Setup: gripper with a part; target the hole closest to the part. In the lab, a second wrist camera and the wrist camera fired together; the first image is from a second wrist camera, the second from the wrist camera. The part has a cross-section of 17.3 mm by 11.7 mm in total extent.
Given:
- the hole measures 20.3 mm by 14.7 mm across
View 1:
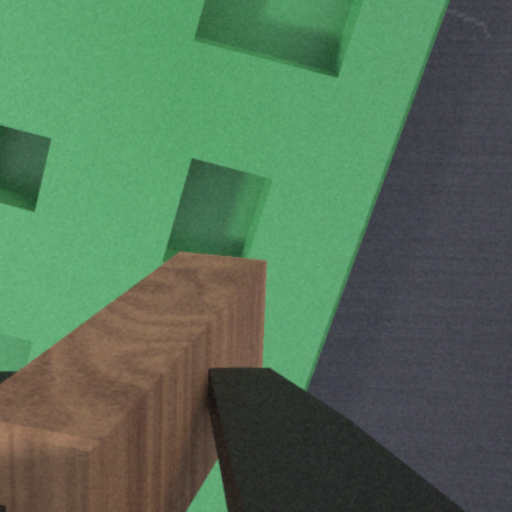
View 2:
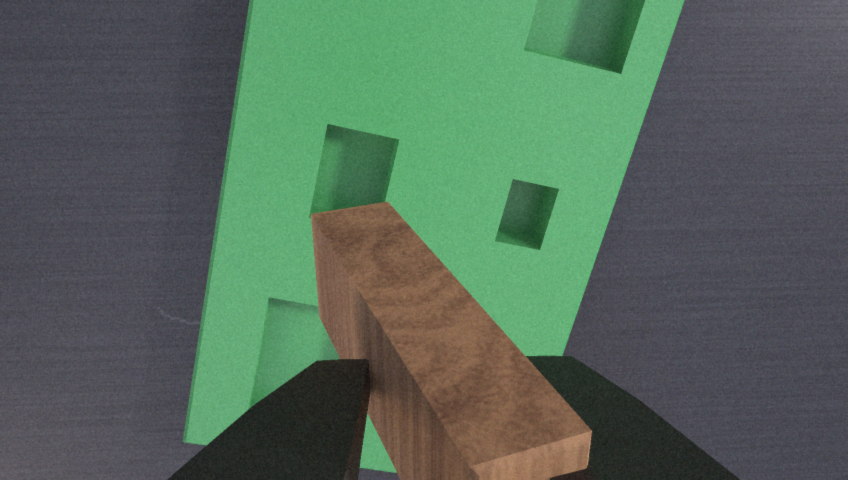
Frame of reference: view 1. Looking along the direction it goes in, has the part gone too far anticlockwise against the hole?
Yes
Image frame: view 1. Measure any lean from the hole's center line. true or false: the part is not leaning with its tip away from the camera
false
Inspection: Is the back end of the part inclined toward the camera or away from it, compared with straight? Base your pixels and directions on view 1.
The back end is inclined 7° toward the camera.
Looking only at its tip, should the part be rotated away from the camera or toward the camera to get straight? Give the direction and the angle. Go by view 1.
Toward the camera, 7°
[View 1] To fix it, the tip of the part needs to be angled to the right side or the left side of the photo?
It needs to be angled to the left side.
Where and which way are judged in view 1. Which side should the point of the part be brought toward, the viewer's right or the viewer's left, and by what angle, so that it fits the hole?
The viewer's left, 16°
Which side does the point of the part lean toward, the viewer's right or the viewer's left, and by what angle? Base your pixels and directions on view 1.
The viewer's right, 16°
